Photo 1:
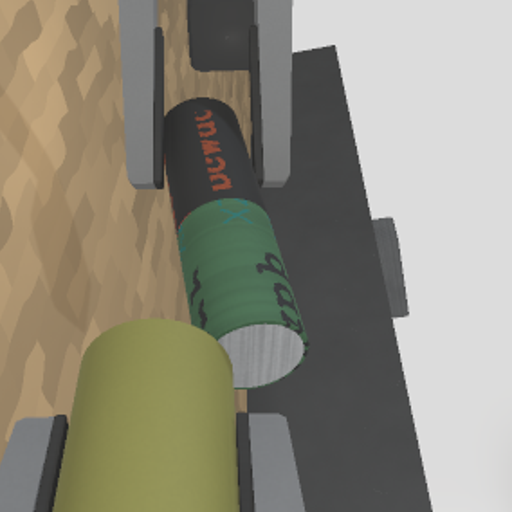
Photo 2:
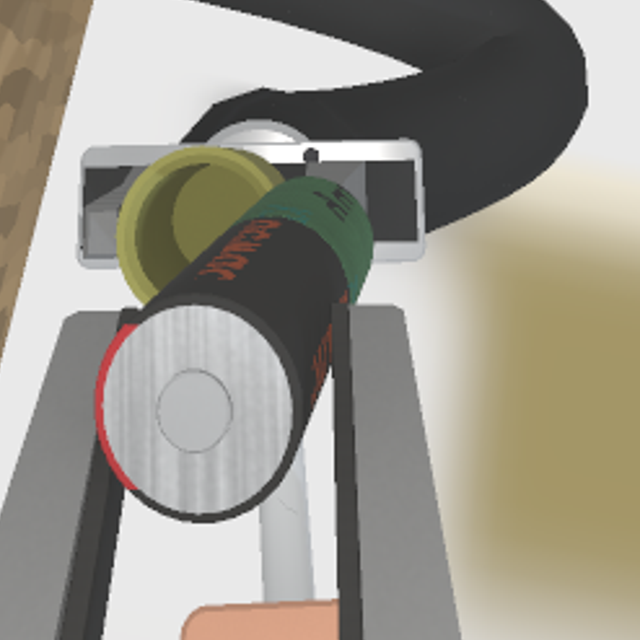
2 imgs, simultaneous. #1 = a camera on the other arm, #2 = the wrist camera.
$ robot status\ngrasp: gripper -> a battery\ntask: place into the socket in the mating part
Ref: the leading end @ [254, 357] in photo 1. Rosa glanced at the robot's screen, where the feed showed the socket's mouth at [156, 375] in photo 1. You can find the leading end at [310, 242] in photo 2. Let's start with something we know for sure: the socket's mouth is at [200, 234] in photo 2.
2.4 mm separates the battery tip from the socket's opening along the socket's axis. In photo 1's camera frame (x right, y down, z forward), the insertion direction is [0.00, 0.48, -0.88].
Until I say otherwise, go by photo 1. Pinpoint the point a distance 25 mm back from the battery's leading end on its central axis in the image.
[229, 257]
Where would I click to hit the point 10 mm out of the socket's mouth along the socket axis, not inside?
[159, 334]
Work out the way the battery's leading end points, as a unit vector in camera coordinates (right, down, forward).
[0.15, 0.59, -0.80]
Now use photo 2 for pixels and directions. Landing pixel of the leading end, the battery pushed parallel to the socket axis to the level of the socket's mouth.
[310, 241]
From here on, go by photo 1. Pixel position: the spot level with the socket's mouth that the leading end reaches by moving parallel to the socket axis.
[255, 367]
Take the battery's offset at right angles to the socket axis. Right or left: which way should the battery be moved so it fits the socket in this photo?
left
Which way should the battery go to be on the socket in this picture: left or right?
left
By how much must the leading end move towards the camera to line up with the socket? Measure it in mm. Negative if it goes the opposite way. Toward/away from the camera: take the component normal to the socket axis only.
-2
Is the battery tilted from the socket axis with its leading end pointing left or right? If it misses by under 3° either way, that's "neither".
Right
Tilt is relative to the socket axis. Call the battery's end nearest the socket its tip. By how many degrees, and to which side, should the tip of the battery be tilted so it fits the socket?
9° to the left
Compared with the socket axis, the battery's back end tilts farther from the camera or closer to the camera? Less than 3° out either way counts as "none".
Closer
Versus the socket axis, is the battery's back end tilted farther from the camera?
No
